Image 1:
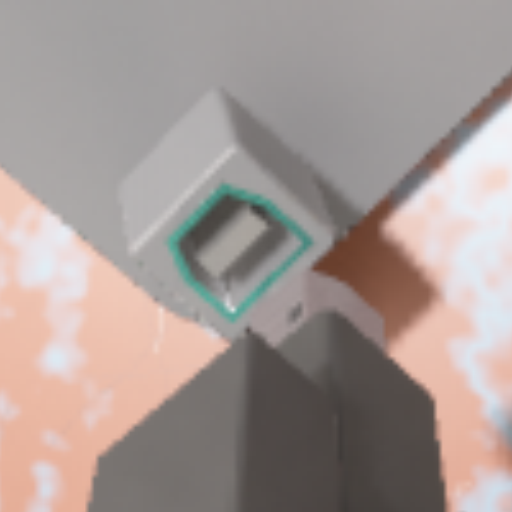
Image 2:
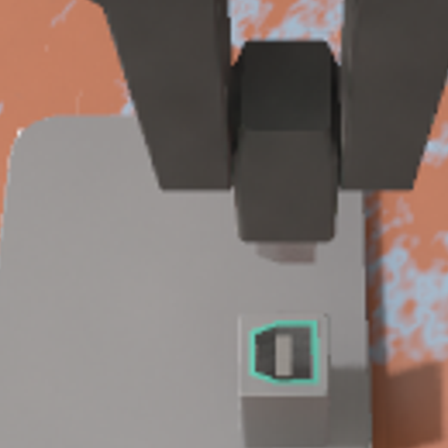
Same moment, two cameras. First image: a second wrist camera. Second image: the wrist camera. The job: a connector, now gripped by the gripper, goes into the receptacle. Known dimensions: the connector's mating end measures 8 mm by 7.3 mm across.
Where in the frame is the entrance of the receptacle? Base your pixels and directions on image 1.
[234, 248]

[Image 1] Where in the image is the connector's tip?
[311, 318]

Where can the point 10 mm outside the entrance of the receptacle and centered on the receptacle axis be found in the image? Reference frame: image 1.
[247, 293]

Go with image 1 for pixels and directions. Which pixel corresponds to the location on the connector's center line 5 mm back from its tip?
[312, 353]

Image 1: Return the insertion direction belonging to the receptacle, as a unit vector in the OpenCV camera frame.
[-0.11, -0.46, 0.88]

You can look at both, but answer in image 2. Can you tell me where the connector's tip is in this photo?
[286, 236]

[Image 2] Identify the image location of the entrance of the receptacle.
[283, 352]

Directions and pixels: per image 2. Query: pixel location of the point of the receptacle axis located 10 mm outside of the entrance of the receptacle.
[283, 315]

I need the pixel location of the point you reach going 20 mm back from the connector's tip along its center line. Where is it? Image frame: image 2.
[286, 160]

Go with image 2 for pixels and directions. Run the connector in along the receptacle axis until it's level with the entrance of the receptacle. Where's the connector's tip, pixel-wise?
[287, 325]

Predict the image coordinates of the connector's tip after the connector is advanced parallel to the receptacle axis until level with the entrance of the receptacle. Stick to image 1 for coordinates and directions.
[276, 215]

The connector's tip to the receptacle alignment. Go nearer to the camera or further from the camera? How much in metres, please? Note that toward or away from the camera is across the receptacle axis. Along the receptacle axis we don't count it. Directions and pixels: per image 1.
0.002 m further

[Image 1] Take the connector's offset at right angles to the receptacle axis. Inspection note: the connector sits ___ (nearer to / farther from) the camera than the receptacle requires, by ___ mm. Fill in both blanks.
Nearer to, 2 mm

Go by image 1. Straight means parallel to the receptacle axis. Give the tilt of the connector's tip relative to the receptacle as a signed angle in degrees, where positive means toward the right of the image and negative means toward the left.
+8°

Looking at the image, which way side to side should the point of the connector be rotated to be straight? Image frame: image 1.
Left

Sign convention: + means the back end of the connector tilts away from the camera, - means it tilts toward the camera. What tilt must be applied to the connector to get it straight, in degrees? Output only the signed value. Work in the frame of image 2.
+10

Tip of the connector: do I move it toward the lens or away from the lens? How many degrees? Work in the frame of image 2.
Toward the lens, 10°
